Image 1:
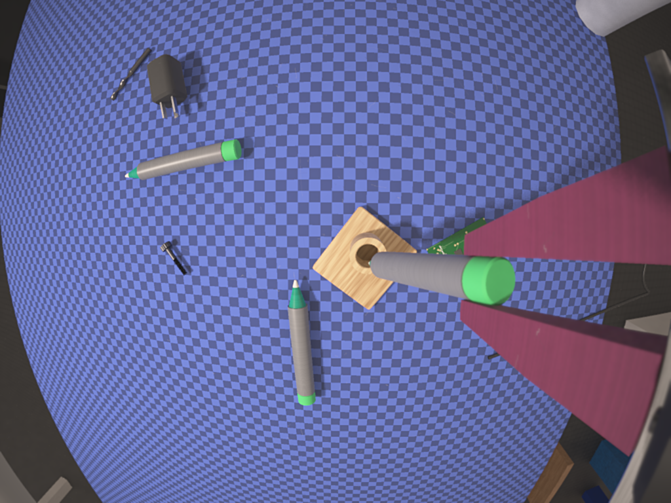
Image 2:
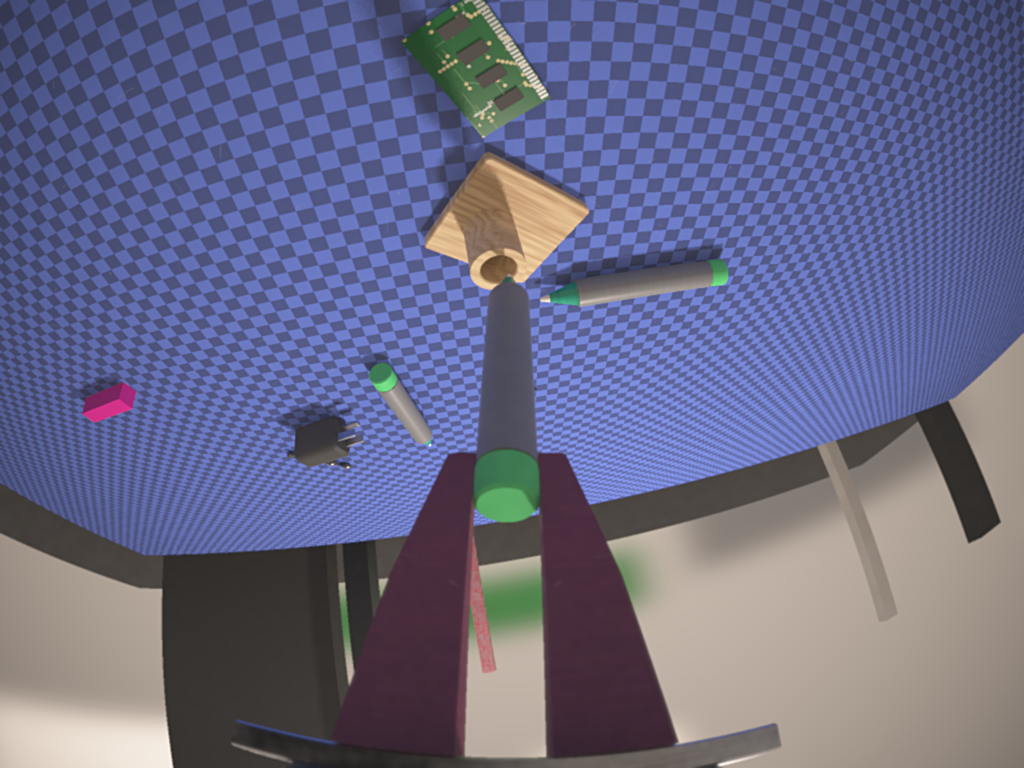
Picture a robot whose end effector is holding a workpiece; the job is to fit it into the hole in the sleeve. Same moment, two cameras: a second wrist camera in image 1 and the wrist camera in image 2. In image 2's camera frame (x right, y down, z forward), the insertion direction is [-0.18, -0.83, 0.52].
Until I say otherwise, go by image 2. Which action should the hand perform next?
Swing the workpiece's tail end 7 degrees to the right and 19 degrees further from the camera, pivoting on its leading end. Shift the workpiece 4 mm to the left. Then slide it straight in.
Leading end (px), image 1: [369, 263]
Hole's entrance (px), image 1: [368, 256]
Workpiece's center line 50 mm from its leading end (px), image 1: [401, 267]
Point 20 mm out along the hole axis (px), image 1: [369, 261]
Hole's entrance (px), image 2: [498, 270]
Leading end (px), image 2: [508, 275]
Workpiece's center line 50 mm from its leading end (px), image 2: [508, 334]
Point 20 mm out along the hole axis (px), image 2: [505, 300]
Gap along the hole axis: 6 mm
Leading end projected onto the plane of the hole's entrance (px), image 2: [506, 267]
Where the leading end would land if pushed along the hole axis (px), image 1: [369, 261]
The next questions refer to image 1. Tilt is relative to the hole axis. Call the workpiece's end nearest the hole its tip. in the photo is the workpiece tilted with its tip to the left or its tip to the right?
left
